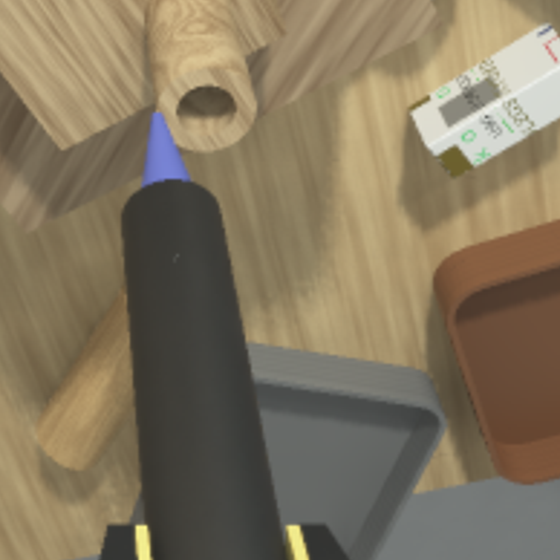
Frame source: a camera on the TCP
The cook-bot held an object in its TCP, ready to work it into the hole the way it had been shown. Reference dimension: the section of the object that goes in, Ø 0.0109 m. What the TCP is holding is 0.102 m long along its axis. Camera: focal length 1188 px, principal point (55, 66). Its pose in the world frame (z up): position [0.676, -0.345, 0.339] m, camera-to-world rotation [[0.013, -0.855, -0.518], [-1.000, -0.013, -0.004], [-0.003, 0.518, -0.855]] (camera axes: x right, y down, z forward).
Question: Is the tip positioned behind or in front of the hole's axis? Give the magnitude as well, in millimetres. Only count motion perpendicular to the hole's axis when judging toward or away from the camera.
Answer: in front, 5.7 mm

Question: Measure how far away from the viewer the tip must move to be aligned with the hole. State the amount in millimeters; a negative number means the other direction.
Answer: 5.7

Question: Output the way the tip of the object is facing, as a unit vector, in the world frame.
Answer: [0.01, 0.01, -1.00]

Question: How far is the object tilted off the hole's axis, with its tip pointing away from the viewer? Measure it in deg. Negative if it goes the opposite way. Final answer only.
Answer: -1

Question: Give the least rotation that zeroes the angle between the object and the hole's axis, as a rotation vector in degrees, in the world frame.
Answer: [0, 1, 0]

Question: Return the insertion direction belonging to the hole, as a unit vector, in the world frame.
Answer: [0.00, 0.00, -1.00]
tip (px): (157, 116)
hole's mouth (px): (206, 110)
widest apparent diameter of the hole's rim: 60 px
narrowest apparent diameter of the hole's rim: 49 px
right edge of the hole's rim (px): (236, 106)
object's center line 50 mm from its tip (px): (182, 307)
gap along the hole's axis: 8.1 mm
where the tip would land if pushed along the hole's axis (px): (154, 93)
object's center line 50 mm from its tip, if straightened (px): (181, 303)
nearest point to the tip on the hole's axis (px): (211, 134)
